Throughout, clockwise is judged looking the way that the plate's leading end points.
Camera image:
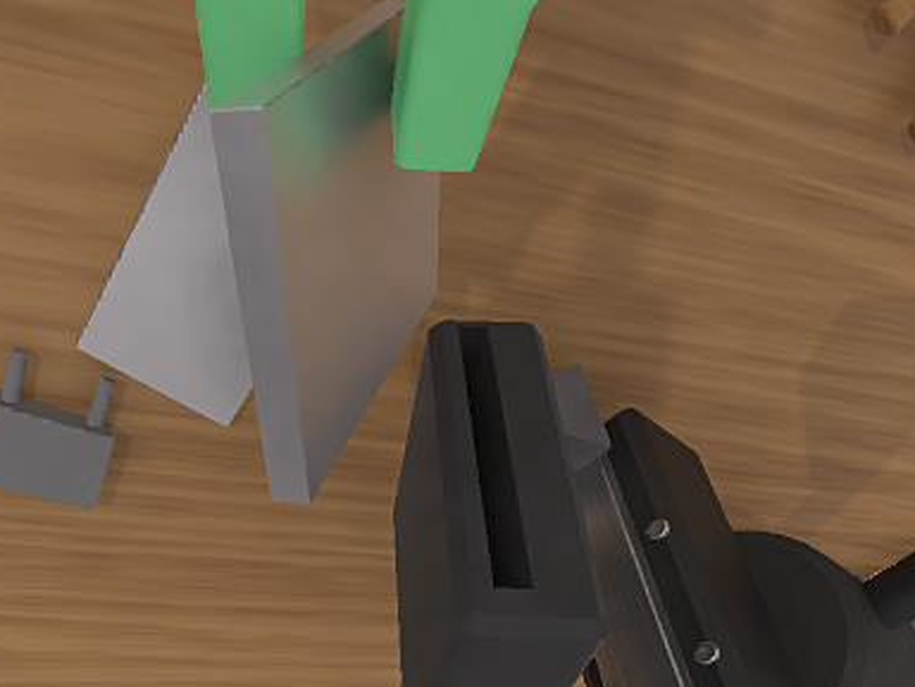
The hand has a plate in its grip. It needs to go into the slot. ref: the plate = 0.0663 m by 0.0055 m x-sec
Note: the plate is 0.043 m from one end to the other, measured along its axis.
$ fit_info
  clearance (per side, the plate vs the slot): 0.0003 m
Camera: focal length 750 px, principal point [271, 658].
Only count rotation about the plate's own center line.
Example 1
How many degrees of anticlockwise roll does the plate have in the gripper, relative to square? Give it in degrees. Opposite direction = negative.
-20
